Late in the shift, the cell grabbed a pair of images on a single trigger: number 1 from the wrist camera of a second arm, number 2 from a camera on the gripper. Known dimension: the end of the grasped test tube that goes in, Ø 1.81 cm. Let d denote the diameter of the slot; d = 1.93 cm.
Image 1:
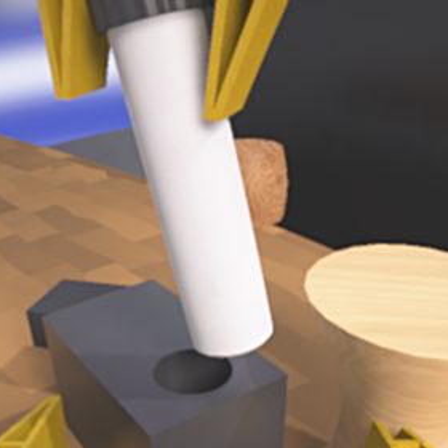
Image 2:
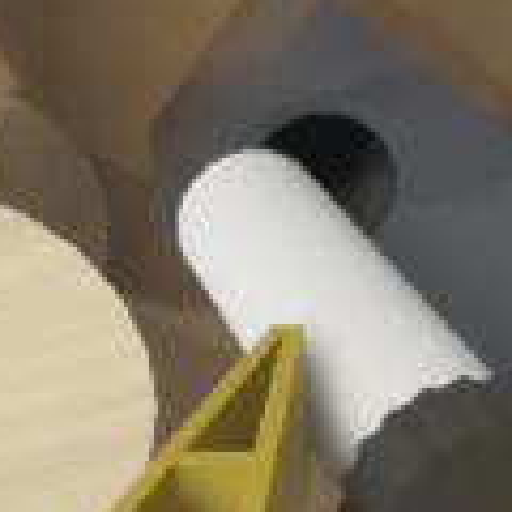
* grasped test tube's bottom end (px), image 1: (233, 337)
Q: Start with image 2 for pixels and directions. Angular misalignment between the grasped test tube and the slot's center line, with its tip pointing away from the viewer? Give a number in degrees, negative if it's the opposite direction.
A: -2.1
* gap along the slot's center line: 10.5 mm
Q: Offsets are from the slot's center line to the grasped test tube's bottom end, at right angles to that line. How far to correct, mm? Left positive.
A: -10.0 mm
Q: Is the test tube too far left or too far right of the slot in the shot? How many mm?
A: Left, 10.0 mm
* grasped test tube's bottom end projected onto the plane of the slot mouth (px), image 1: (233, 375)
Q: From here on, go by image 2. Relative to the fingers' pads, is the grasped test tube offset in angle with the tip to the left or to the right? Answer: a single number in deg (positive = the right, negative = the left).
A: -21.0
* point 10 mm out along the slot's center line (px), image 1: (190, 334)
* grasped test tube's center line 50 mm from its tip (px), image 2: (384, 393)
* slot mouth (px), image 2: (323, 184)
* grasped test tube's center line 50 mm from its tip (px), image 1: (179, 118)
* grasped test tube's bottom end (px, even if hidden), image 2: (250, 219)
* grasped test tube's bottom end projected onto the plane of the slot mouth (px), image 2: (245, 190)
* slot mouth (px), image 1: (192, 370)
